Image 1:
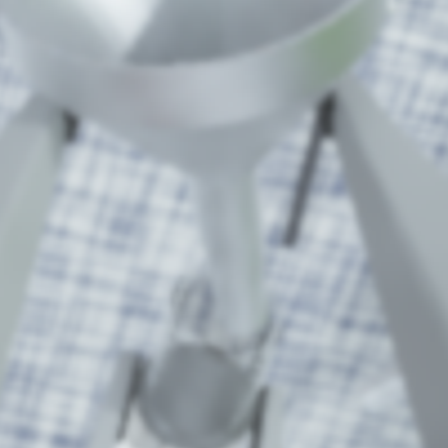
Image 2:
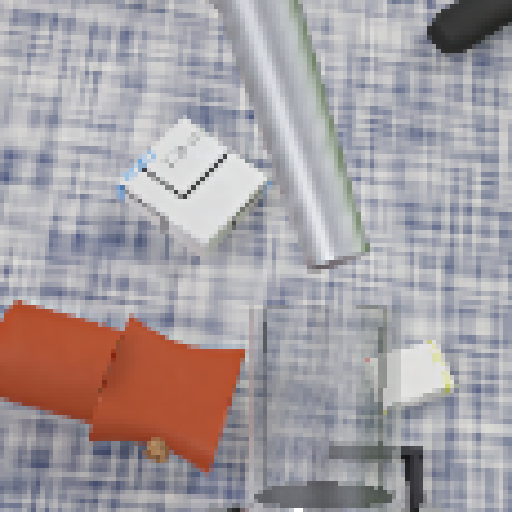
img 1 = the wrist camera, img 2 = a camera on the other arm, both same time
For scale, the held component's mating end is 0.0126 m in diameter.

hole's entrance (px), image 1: (227, 311)
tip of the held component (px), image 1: (243, 313)
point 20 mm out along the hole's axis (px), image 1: (247, 256)
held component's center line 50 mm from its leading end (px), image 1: (215, 126)
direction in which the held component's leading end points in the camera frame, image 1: [0.12, 0.78, 0.62]
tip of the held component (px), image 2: (339, 261)
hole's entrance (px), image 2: (323, 306)
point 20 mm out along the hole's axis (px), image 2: (323, 177)
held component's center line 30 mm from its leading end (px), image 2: (280, 73)
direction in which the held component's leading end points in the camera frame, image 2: [0.30, 0.95, 0.04]
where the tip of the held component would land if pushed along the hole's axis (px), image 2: (339, 306)
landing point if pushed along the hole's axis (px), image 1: (236, 331)
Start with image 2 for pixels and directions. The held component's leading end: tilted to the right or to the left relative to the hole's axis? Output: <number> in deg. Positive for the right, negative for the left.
17
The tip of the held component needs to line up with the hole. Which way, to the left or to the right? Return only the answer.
left
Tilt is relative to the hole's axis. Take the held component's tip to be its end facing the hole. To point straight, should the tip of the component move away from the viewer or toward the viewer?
away
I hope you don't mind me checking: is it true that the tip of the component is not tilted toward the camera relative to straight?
No
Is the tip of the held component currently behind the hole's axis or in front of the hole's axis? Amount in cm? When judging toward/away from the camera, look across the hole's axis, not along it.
in front, 0.4 cm
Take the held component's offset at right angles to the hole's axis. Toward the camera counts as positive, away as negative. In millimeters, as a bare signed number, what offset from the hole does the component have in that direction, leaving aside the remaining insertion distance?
4
